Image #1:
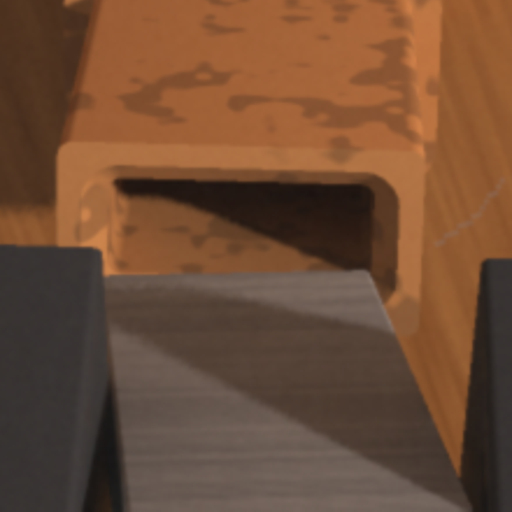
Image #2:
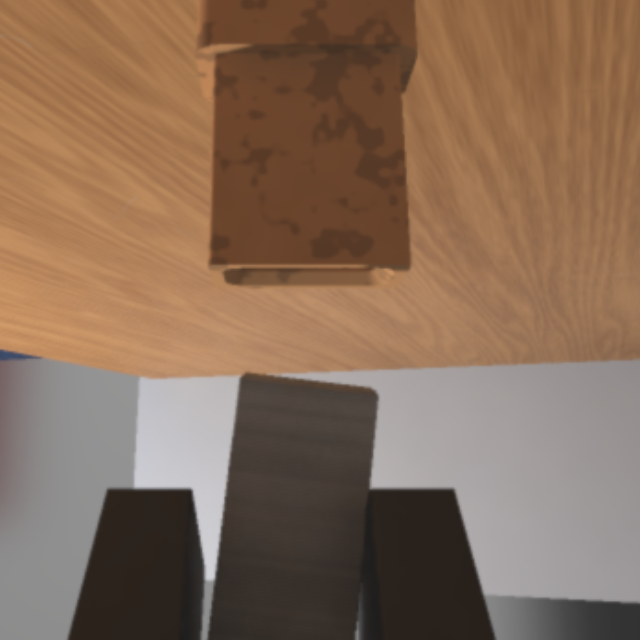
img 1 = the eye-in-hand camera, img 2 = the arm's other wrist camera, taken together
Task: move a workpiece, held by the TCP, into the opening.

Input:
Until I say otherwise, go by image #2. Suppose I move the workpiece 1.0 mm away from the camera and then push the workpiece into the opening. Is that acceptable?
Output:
Not yet. That move goes the wrong way. Tilt the workpiece's back end 7 deg right and 9 deg toward the camera, pivoting on its tip. Move the workpiece 1.0 mm toward the camera. Then slide it straight in.
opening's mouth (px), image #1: (239, 239)
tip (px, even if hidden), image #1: (233, 316)
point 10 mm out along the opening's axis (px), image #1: (233, 323)
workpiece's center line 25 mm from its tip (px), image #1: (282, 504)
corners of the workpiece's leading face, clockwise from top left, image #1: (104, 279), (361, 274), (360, 353), (103, 358)
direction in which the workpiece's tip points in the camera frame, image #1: [-0.12, -0.06, 0.99]
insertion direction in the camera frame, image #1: [0.00, -0.21, 0.98]
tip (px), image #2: (308, 381)
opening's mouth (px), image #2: (307, 277)
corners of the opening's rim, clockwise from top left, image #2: (235, 271), (381, 271), (375, 283), (238, 283)
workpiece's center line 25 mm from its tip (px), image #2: (281, 629)
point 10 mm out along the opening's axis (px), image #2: (309, 369)
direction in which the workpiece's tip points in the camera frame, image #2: [0.12, -0.98, 0.16]
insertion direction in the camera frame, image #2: [0.00, -0.95, 0.31]
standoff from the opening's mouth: 11.1 mm
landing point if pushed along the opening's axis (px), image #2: (307, 279)
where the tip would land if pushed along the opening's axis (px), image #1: (239, 223)
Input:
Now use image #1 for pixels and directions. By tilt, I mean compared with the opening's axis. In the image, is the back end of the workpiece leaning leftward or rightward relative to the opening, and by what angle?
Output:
Rightward, 6°
